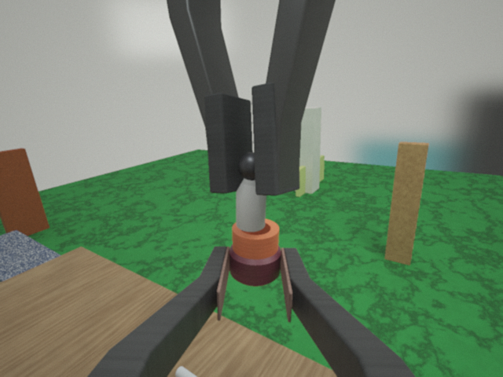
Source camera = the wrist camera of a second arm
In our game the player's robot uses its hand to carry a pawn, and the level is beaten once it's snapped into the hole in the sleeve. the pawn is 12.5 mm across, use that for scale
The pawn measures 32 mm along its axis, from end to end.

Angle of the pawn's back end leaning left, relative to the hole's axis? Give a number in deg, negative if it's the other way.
-1
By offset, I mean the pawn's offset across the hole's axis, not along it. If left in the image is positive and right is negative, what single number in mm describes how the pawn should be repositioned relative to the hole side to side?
-2 mm
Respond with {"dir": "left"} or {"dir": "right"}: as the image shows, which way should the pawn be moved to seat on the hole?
{"dir": "right"}
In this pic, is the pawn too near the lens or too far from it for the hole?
Too near
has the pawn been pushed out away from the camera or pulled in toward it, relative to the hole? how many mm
pulled in toward the camera, 5 mm
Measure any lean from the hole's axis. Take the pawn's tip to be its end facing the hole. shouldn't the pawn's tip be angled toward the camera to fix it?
yes
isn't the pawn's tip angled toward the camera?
no
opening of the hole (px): (255, 227)
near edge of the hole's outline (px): (255, 235)
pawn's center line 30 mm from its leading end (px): (252, 158)
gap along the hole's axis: 4 mm
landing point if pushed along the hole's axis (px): (250, 232)
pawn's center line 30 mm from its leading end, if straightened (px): (251, 157)
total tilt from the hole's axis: 4°
